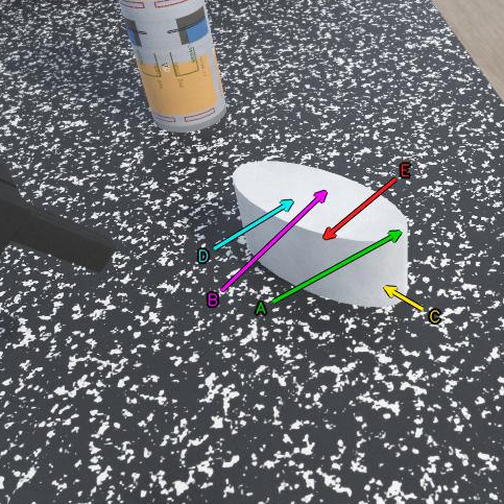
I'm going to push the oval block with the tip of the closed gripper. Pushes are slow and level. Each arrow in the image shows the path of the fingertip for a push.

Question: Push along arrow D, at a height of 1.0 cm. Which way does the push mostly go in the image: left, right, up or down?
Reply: right

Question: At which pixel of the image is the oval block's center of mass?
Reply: [318, 231]

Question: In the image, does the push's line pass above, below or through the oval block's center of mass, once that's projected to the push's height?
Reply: Above it

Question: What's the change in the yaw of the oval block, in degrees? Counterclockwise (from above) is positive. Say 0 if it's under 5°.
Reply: -33
